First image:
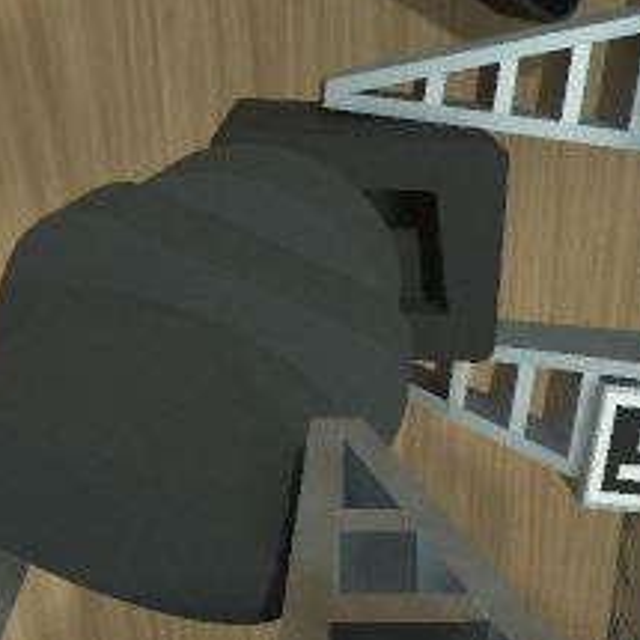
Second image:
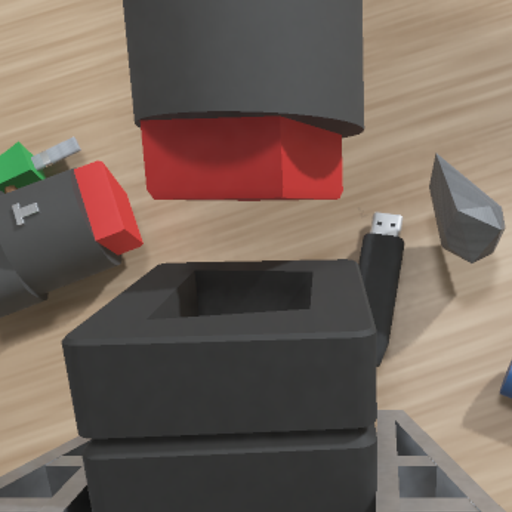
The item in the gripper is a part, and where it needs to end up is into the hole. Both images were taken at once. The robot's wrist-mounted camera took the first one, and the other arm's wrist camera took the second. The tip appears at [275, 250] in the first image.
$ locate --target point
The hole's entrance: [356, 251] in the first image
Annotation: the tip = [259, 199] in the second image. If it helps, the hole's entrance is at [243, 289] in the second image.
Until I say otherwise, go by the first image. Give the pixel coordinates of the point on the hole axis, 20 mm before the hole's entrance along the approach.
[363, 293]
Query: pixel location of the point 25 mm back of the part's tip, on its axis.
[236, 309]
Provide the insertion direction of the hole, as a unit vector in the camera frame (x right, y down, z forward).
[-0.07, -0.29, 0.96]
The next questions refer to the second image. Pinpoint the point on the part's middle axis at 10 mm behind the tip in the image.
[254, 104]
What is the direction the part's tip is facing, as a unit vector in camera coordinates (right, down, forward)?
[0.01, 0.97, 0.23]
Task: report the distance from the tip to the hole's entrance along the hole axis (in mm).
8
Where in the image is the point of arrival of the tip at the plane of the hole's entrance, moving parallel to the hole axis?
[264, 272]
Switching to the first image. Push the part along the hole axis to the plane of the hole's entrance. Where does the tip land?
[277, 235]
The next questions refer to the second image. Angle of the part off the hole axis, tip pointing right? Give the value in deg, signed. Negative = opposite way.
-0.8
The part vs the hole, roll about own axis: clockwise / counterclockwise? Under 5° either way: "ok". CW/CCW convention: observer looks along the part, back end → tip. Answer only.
Clockwise
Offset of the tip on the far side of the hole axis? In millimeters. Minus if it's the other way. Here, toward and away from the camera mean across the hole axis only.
9
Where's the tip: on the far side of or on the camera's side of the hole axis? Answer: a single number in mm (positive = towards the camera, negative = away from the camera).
-9
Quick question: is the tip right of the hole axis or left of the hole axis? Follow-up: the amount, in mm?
2 mm right
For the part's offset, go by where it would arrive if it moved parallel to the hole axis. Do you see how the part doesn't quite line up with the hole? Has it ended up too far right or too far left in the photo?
It's ended up too far right.
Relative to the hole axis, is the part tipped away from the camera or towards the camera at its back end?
Away
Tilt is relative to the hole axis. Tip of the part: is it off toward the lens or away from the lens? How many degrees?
Toward the lens, 5.9°
